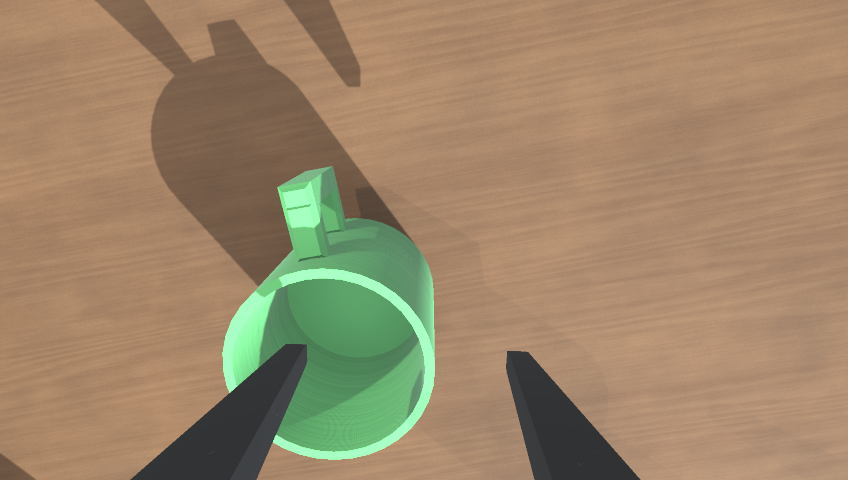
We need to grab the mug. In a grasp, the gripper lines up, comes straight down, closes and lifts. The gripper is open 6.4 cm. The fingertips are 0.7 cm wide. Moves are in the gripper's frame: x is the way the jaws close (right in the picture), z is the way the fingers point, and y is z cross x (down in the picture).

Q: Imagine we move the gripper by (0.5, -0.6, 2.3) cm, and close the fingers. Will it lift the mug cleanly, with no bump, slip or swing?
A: Yes.

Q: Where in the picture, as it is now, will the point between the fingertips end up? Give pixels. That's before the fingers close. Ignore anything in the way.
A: (423, 309)

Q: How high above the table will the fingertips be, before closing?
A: 6.9 cm

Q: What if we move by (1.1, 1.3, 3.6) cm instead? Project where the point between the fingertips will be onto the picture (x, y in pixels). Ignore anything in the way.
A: (436, 342)

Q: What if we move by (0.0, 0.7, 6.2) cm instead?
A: (412, 302)

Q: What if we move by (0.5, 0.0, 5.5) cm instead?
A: (423, 293)

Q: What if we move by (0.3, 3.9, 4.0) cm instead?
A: (417, 394)

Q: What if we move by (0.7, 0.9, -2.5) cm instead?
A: (426, 429)

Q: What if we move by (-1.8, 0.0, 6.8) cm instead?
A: (374, 281)

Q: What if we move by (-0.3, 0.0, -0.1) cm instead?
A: (398, 356)

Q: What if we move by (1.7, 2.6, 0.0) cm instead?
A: (457, 428)
